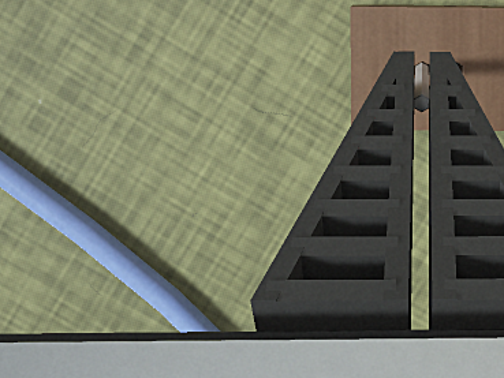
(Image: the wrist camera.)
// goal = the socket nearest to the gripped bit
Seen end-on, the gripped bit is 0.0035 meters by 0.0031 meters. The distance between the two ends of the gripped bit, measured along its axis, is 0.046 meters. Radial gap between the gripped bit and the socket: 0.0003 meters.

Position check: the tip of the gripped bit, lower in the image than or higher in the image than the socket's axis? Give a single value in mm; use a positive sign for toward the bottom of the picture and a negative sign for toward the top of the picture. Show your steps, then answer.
Leading end at [421, 69], socket at [422, 70]
Gap along the axis ≈ 2.5 mm
Pushed straight in, it lands at [421, 68]
Its miss has a component of 2.0 px toward the top of the picture
Scale that way ≈ 3.97 px/mm
Offset = 2.0 / 3.97 = 0.5 mm
Answer: -0.5
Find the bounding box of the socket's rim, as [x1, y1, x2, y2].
[415, 62, 430, 77]
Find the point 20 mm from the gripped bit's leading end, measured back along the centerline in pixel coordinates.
[421, 82]
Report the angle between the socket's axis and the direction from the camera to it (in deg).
8
